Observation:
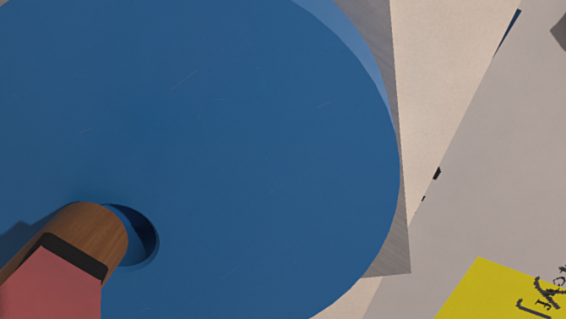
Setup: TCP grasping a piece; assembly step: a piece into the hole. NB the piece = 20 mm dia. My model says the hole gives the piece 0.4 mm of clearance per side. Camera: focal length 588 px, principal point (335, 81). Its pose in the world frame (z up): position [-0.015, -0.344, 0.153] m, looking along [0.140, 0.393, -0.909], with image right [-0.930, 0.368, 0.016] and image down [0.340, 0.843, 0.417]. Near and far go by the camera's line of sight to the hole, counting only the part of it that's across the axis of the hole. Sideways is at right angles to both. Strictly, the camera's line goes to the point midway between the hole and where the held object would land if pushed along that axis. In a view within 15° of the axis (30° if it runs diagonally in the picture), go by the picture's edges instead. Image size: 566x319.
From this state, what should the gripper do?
Tilt the piece's tail end 7° right and 5° away from the camera, pivoting on its tip. Shift the piece 6.2 mm right and 1.4 mm away from the camera. Then guide it straight in.
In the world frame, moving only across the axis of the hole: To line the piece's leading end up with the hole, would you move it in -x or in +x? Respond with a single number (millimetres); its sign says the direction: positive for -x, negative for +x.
2.8
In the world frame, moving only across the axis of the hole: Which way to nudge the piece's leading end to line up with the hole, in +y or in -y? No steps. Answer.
+y
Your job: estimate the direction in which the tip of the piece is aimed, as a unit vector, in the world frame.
[0.00, 0.16, -0.99]
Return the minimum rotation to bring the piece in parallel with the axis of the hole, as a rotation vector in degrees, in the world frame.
[-9, 0, 0]
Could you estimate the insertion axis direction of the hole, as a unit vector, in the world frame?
[0.00, 0.00, -1.00]
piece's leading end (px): (89, 237)
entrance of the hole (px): (115, 239)
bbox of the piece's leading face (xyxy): [51, 201, 127, 271]
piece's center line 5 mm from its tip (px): (80, 248)
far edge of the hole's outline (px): (101, 265)
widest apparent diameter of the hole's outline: 81 px
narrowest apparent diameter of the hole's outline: 61 px
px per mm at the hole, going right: 3.9
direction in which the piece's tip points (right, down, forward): [0.05, -0.28, 0.96]
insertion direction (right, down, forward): [-0.02, -0.42, 0.91]
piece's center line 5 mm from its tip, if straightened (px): (82, 250)
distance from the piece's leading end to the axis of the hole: 6.3 mm
